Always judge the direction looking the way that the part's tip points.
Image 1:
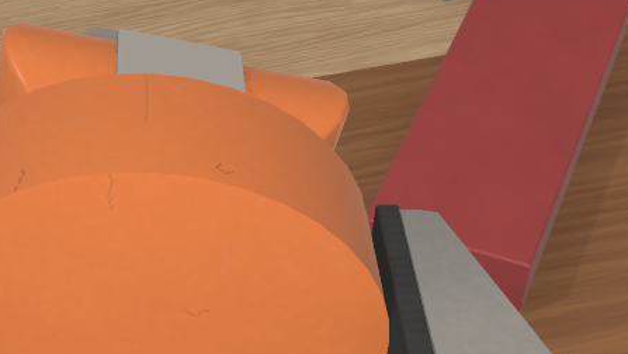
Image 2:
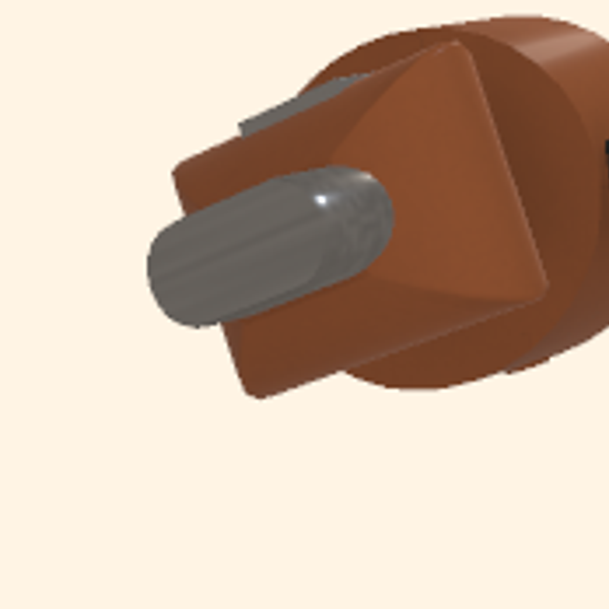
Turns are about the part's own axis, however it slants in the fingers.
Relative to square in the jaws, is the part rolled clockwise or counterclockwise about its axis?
Clockwise
